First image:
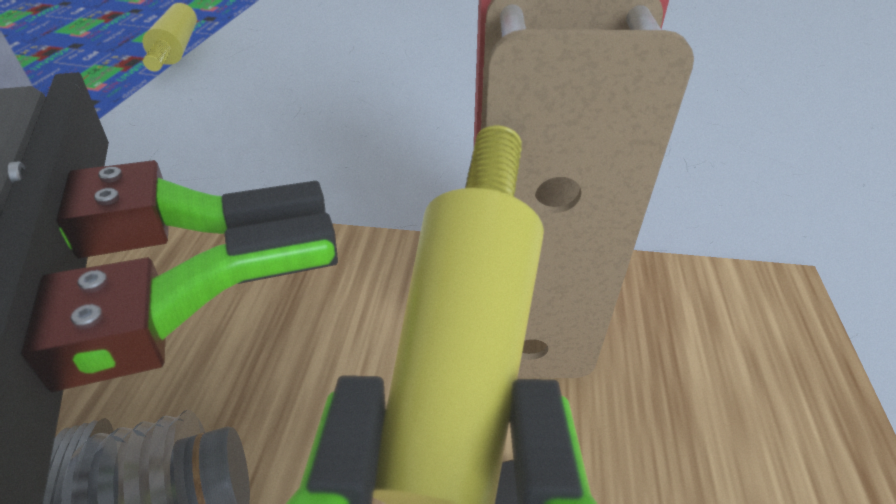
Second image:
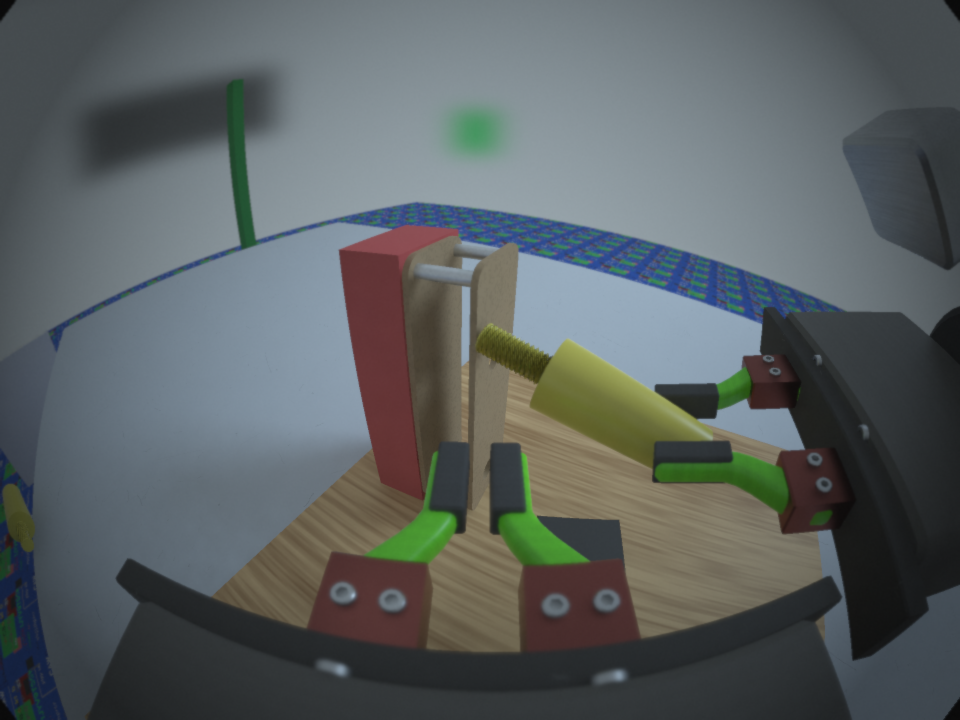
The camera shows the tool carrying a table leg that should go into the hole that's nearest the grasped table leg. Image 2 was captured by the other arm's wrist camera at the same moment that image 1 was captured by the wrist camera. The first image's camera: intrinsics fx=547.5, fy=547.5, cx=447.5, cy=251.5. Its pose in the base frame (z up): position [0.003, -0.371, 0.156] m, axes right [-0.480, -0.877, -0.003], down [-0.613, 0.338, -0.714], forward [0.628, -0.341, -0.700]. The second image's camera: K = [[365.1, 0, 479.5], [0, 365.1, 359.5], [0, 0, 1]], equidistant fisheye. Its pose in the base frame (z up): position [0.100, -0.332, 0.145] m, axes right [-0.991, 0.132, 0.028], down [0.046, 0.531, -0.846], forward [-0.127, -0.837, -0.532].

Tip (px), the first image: (498, 141)
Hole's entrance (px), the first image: (558, 195)
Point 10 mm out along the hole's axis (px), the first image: (563, 224)
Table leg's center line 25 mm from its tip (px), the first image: (480, 237)
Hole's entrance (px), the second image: (494, 356)
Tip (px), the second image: (483, 337)
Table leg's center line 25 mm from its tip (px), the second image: (556, 377)
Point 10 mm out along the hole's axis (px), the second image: (521, 362)
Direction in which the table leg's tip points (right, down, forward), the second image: [-0.82, -0.47, 0.32]
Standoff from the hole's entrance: 1 mm
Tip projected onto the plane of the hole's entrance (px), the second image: (479, 336)
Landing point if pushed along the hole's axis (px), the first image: (498, 138)
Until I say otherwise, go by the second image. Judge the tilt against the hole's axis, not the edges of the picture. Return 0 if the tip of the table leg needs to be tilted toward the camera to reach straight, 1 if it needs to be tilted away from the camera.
0
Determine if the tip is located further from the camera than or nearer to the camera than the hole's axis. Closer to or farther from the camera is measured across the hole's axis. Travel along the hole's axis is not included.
Nearer
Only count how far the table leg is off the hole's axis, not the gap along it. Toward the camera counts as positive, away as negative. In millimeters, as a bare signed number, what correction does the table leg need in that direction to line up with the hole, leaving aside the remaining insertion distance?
-20
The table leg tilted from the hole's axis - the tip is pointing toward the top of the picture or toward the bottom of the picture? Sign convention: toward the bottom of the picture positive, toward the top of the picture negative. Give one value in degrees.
-15
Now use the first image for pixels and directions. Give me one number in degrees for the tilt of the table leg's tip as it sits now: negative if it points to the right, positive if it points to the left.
-12°
